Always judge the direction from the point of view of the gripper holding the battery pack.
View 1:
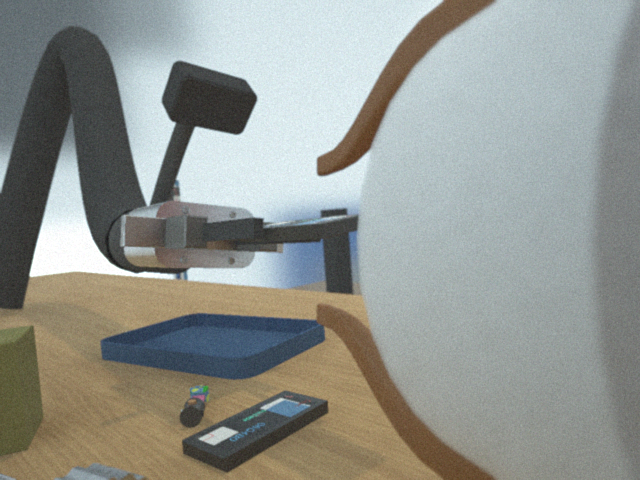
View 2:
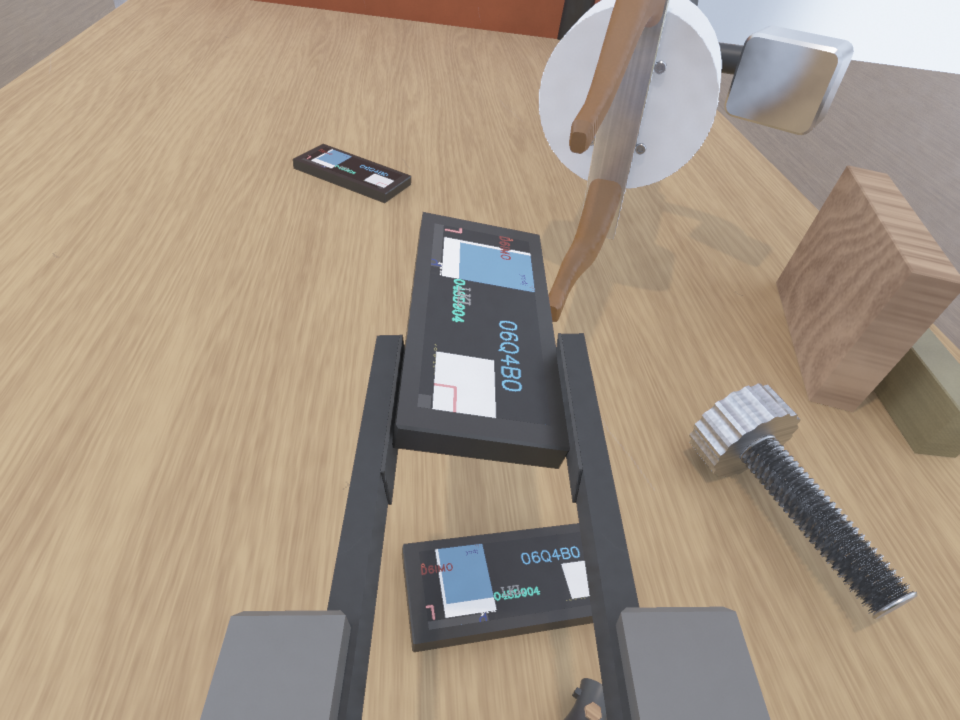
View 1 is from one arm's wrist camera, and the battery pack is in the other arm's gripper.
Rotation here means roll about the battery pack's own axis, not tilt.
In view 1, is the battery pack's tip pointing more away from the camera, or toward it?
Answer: Toward
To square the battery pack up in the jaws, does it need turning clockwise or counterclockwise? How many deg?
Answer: 13.3° counterclockwise
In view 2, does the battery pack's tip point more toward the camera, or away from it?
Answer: Away
